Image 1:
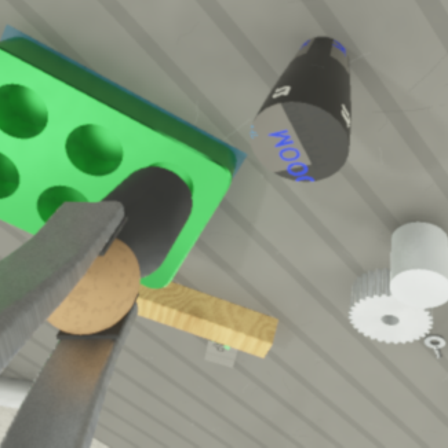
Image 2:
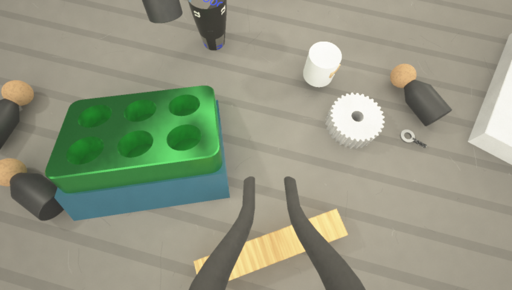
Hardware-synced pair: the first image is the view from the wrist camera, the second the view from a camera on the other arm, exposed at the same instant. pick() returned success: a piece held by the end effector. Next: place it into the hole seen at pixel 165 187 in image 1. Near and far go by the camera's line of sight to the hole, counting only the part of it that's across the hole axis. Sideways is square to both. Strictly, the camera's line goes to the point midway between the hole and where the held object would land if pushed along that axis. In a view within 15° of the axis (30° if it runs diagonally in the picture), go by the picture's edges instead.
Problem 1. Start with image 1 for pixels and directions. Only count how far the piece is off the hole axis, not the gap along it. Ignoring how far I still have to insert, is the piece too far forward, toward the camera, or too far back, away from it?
It's too far forward.

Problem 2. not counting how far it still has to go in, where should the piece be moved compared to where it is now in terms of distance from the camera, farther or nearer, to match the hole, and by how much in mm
farther, 32 mm

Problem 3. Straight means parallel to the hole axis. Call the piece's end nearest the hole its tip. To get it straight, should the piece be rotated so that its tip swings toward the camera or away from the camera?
Toward the camera

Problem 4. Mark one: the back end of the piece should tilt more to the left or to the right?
right
